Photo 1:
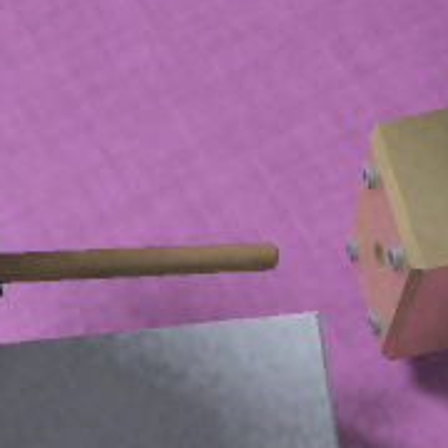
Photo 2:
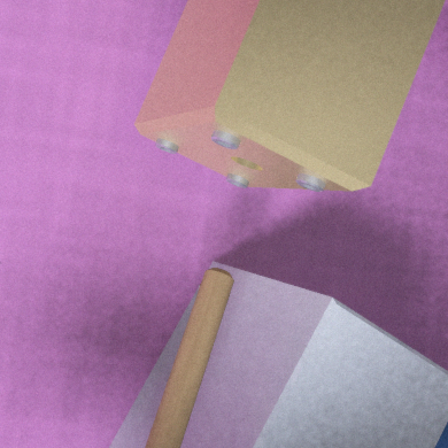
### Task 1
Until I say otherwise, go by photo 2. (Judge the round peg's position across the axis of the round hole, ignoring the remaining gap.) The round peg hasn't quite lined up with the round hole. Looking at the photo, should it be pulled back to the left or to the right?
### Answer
It should be pulled back to the left.

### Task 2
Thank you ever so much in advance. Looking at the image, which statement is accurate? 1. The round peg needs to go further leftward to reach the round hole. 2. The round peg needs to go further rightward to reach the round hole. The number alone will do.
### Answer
1

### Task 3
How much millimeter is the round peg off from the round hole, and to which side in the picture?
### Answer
3 mm to the right

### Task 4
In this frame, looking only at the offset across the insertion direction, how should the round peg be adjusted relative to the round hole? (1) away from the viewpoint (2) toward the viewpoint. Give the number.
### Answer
1

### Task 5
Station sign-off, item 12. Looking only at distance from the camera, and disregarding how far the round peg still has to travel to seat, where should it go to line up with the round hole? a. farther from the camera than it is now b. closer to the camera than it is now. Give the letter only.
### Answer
a

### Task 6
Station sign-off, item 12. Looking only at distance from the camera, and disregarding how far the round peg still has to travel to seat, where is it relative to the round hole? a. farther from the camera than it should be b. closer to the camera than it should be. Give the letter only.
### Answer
b

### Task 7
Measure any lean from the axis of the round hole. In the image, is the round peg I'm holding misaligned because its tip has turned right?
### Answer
No

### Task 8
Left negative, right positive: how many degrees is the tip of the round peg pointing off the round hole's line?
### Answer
-4°

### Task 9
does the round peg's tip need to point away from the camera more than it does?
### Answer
no

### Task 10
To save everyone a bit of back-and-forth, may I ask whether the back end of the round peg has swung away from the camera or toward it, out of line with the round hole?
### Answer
Toward
